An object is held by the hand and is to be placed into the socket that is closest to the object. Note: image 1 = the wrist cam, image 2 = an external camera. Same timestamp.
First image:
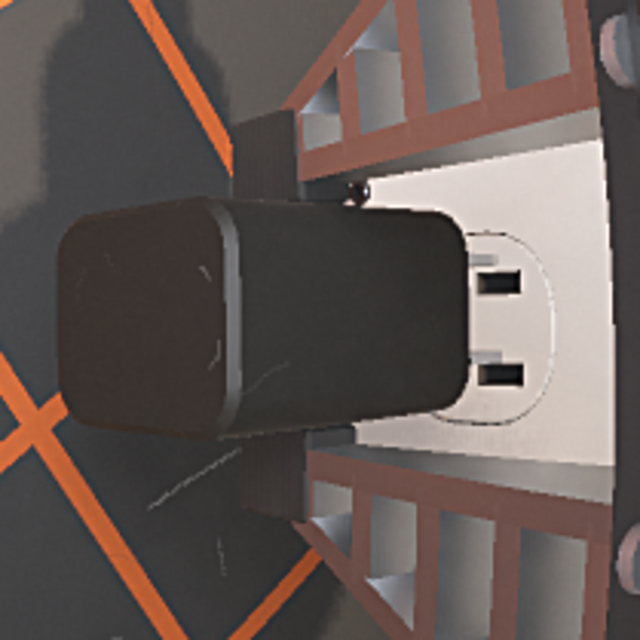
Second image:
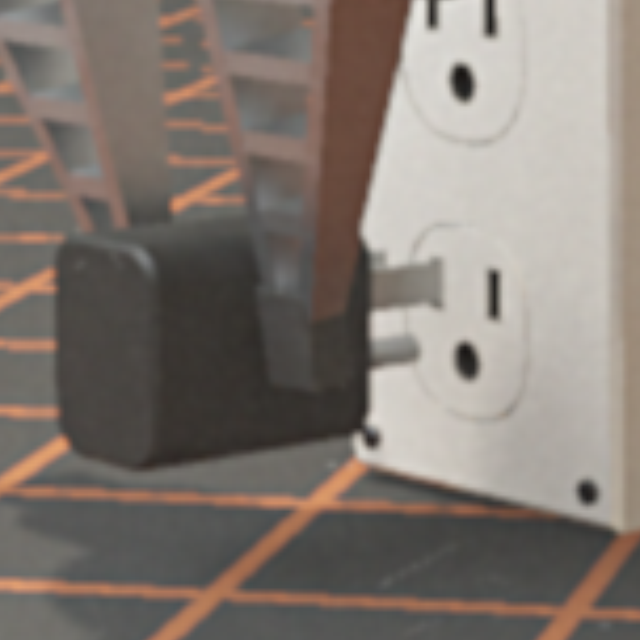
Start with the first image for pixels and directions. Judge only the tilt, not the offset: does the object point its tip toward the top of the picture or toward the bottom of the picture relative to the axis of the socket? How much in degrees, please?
Down, 1 degree

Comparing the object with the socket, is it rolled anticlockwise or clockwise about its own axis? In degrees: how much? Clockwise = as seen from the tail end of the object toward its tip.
0 degrees

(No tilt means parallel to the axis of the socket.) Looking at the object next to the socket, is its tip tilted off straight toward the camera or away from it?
Its tip is tilted off away from the camera.

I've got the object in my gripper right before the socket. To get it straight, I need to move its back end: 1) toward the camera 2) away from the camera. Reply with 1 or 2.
2

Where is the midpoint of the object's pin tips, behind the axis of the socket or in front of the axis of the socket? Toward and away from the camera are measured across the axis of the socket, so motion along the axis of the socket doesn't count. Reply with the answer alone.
In front

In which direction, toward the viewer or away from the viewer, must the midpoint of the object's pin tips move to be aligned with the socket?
Away
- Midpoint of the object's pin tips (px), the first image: x=453, y=310
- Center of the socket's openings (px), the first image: x=471, y=329
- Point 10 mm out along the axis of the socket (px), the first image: x=428, y=333
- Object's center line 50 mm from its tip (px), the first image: x=174, y=319
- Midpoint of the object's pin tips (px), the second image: x=413, y=309
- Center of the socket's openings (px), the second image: x=466, y=322
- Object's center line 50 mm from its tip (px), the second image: x=135, y=348
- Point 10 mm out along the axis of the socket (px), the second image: x=414, y=332
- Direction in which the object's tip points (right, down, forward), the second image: [0.69, -0.13, 0.71]
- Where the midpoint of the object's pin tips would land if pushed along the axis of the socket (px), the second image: x=452, y=302
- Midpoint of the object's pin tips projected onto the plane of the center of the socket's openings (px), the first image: x=485, y=307

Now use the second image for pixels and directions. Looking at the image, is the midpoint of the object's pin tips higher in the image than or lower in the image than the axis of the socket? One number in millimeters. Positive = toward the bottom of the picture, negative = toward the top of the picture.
-3

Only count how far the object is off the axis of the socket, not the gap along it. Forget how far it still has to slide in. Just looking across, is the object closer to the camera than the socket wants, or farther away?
farther away

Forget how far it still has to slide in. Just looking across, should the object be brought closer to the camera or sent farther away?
closer
